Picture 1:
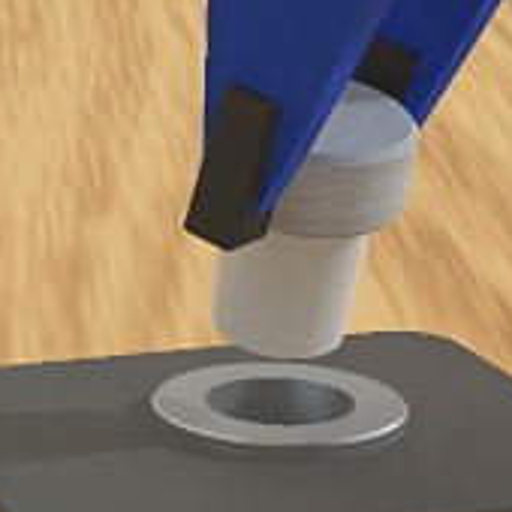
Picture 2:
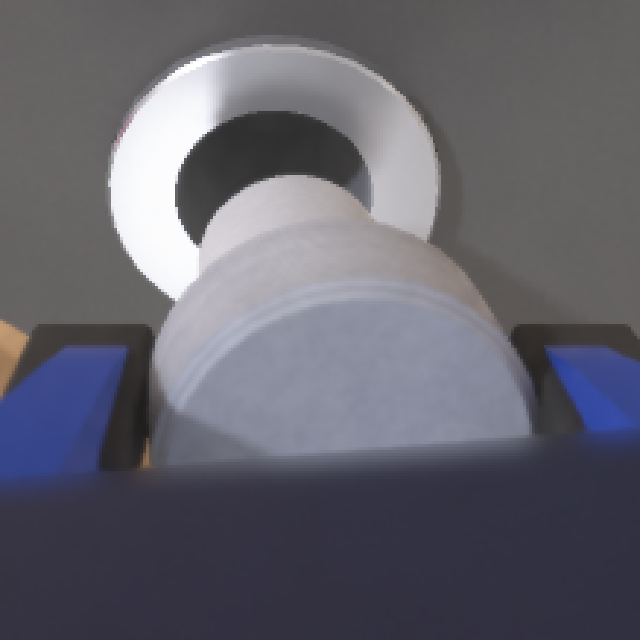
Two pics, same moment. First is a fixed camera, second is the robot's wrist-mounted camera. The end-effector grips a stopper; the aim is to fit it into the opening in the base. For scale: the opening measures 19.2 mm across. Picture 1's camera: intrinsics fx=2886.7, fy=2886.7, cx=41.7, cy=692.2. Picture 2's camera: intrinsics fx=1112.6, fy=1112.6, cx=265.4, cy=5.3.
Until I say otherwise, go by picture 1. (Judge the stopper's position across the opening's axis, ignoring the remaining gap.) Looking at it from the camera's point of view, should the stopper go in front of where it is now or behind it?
behind

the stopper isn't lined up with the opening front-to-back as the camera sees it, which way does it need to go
back, away from the camera

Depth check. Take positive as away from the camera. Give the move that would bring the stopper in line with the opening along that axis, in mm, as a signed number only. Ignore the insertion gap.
+1.2

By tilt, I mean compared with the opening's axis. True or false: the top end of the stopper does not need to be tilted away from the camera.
False

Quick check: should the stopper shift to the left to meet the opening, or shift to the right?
It should shift to the right.

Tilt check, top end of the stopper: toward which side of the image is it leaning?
Right

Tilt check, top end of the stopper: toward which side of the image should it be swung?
Left

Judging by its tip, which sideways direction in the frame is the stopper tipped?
Left
